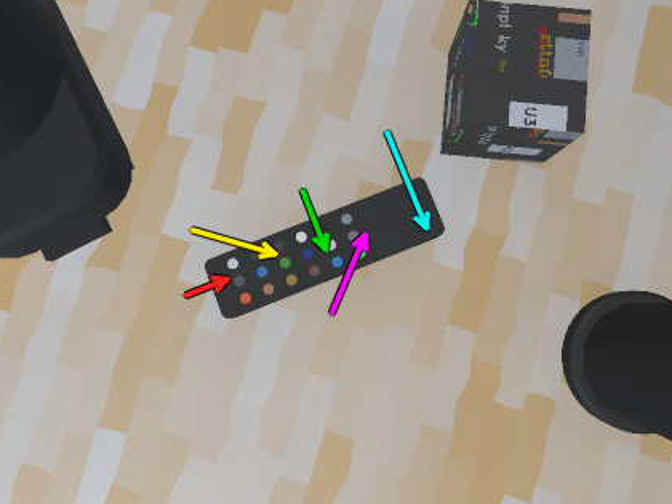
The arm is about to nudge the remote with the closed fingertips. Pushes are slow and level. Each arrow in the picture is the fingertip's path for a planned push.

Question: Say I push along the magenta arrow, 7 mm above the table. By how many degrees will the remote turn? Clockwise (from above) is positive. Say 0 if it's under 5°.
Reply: -16
